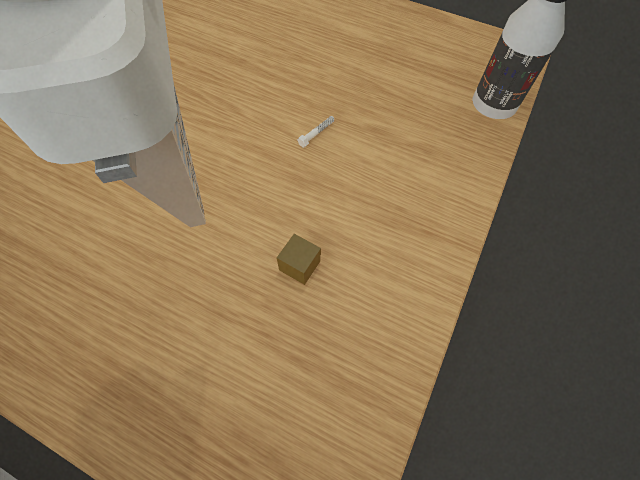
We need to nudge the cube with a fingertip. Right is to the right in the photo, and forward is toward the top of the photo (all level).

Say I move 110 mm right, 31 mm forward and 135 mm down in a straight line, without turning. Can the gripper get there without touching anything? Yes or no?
Yes
